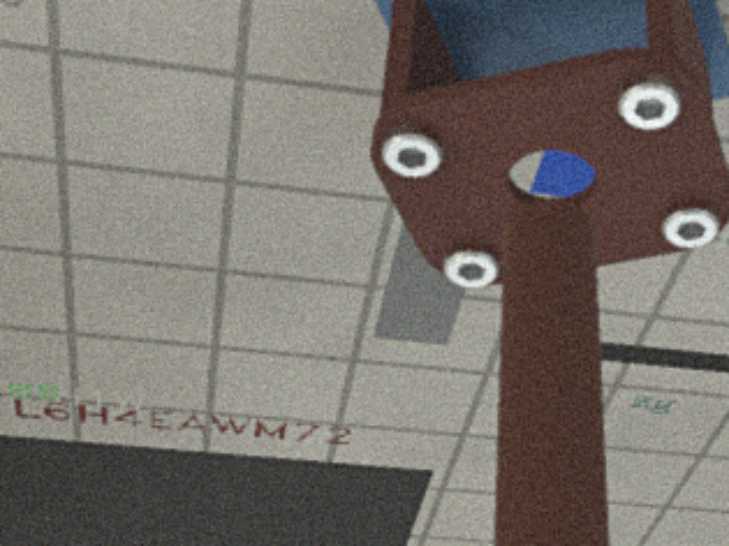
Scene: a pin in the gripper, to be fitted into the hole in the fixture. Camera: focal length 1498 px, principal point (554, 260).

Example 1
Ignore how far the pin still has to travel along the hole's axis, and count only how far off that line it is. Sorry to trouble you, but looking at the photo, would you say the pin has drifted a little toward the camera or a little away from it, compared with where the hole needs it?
toward

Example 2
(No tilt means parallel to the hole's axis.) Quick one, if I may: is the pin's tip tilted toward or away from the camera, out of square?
Away

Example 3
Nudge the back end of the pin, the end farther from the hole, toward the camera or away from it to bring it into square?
Away from it

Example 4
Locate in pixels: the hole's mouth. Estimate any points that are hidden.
(552, 182)

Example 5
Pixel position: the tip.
(549, 236)

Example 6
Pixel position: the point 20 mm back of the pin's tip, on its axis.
(550, 371)

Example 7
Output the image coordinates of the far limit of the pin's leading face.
(549, 271)

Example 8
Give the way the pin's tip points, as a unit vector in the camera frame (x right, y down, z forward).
[-0.01, -0.63, 0.78]

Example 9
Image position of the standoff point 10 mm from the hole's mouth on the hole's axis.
(551, 249)

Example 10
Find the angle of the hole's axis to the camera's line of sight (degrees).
47

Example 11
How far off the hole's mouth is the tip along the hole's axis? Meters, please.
0.0147 m

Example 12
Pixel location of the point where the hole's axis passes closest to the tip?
(551, 283)

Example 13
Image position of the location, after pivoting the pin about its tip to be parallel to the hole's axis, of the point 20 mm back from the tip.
(547, 397)

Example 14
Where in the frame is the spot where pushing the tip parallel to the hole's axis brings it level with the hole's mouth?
(550, 133)
